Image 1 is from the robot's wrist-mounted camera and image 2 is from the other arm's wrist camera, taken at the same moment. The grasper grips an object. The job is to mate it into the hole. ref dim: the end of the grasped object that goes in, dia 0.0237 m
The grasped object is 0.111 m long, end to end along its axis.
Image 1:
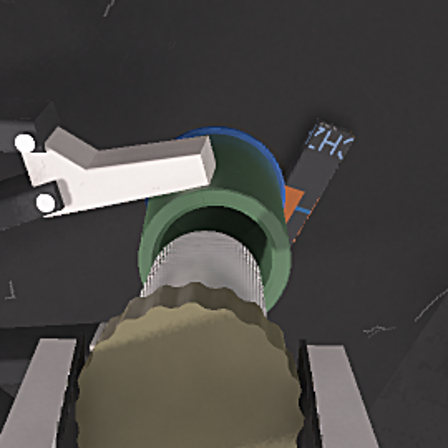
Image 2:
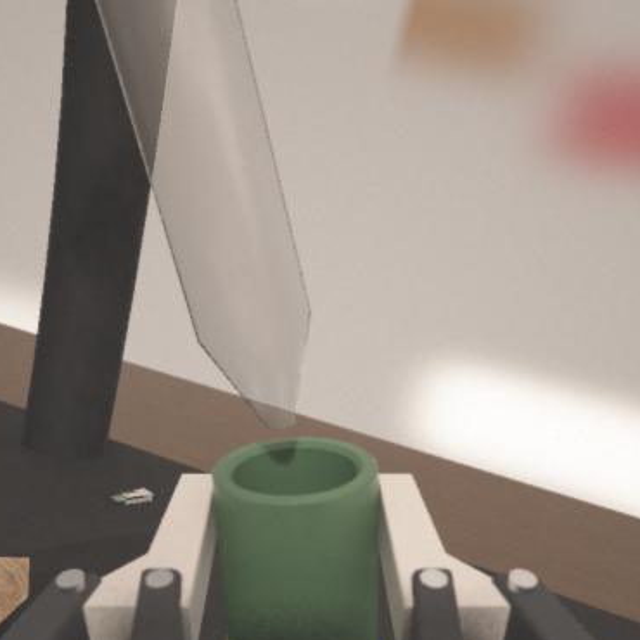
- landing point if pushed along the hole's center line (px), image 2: (283, 468)
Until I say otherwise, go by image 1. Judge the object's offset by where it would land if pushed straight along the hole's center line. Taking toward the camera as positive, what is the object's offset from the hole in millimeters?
1.9 mm
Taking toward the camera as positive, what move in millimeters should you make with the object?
-1.9 mm
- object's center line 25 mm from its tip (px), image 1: (204, 290)
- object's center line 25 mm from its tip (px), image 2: (250, 308)
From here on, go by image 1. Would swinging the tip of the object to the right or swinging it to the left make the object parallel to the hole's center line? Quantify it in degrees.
1° left
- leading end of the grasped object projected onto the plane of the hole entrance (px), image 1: (207, 254)
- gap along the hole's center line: 10.0 mm
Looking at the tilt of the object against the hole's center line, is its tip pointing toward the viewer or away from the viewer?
away
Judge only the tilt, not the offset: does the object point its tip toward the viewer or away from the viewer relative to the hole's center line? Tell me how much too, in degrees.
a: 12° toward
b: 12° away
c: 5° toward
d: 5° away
b
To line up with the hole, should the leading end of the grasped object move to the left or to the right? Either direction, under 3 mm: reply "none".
none
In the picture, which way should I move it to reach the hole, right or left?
right
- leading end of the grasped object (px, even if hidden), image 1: (207, 270)
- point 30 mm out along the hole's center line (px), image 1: (214, 313)
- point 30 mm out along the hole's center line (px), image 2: (287, 328)
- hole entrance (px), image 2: (294, 465)
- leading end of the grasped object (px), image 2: (281, 424)
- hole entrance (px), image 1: (214, 262)
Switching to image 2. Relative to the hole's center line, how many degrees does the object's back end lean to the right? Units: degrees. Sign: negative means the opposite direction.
-11
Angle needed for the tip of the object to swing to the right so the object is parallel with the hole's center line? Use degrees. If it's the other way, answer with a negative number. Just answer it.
-11
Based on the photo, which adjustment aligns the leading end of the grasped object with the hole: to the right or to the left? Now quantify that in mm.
2.3 mm right
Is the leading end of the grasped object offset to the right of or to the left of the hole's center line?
left
